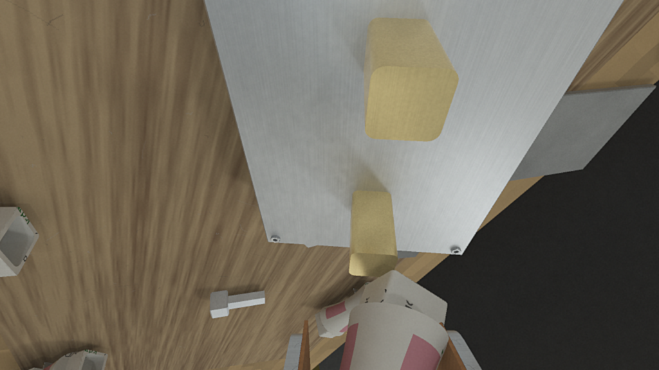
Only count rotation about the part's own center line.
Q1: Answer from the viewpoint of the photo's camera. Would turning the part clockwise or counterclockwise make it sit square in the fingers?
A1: Counterclockwise

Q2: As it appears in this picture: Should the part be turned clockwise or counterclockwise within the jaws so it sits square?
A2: Counterclockwise

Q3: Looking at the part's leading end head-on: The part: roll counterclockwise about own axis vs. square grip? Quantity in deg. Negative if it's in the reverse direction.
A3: 24
